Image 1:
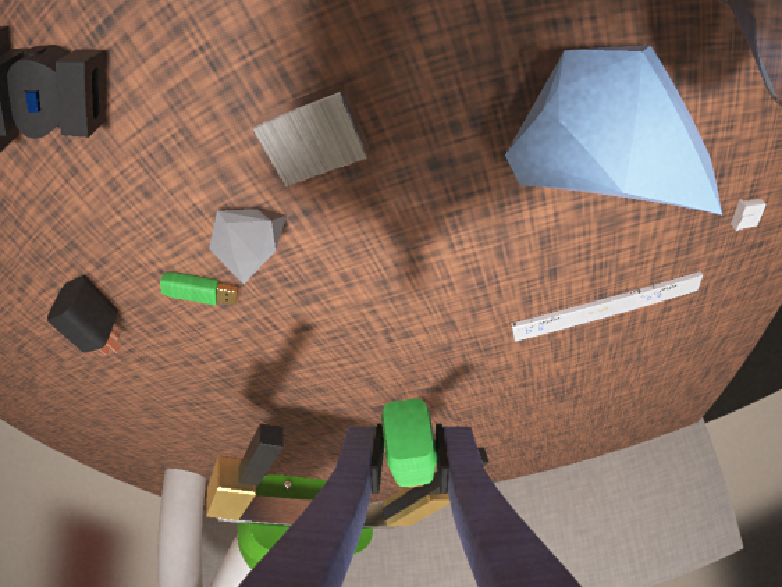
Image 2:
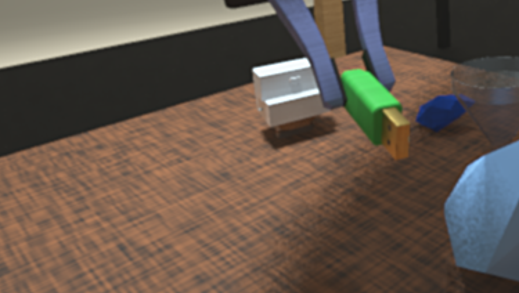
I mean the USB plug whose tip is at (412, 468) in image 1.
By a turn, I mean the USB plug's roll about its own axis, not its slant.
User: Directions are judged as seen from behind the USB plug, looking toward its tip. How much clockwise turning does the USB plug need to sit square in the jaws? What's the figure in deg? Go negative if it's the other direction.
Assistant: 8
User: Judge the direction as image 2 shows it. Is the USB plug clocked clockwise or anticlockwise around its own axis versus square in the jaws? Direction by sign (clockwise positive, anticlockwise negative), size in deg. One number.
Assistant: 8
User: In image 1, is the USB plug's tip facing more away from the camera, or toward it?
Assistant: away
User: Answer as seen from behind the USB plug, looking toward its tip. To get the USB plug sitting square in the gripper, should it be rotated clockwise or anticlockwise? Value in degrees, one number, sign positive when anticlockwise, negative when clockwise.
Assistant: -8
